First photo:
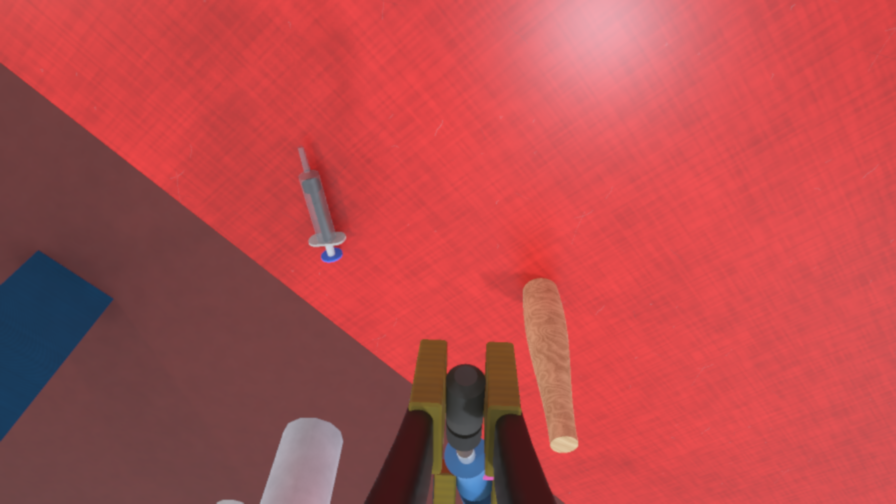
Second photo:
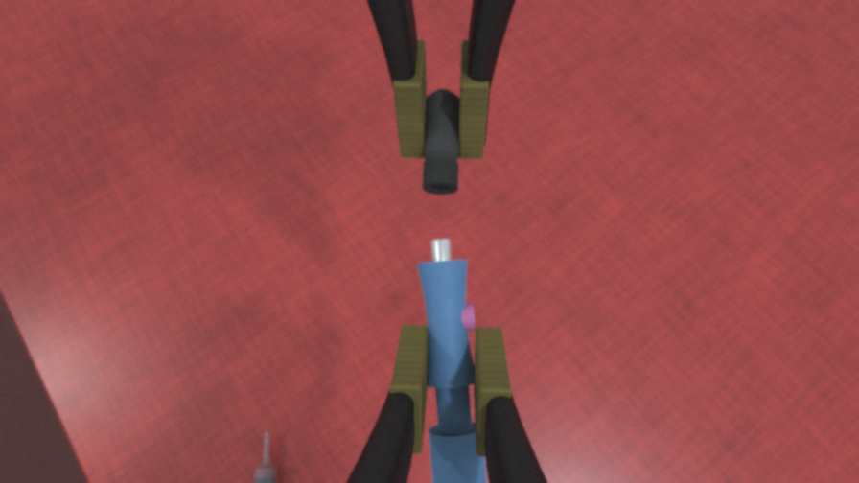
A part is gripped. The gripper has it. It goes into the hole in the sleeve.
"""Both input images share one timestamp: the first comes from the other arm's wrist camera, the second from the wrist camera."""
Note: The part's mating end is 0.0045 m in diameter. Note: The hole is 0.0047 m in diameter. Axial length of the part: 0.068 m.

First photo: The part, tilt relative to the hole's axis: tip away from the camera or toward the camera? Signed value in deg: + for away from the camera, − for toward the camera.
-10

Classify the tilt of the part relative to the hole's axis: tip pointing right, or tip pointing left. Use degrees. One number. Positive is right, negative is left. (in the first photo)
-6

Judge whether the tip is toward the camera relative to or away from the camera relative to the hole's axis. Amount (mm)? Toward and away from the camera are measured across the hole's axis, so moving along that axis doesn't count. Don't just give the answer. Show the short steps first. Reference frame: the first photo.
The first photo: tip at [464, 449], hole at [463, 434]
The second photo: tip at [440, 240], hole at [440, 188]
Let g be the gap along the axis, d the offset away from the first photo's camera, and s the offset to the right in the first photo
s ≈ 0.3 mm
In the first photo it looks 3.6 mm out along the axis: 0.46 g - 0.89 d = 3.6
In the second photo it looks 11.9 mm out along the axis: 0.94 g + 0.35 d - 0.01 s = 11.9
Solving: g = 11.9 mm, d = 2.1 mm
=> away, 2.1 mm
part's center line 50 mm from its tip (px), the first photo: [479, 493]
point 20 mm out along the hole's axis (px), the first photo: [462, 471]
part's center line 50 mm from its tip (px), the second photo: [458, 462]
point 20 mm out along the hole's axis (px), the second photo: [437, 272]
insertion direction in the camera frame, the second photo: [0.03, -0.97, 0.26]
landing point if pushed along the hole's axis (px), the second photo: [441, 191]
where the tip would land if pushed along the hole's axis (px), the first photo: [465, 426]

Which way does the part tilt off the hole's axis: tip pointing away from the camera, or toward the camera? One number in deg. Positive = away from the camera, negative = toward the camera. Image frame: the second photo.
-10

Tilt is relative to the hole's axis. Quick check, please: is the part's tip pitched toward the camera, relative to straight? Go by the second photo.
Yes
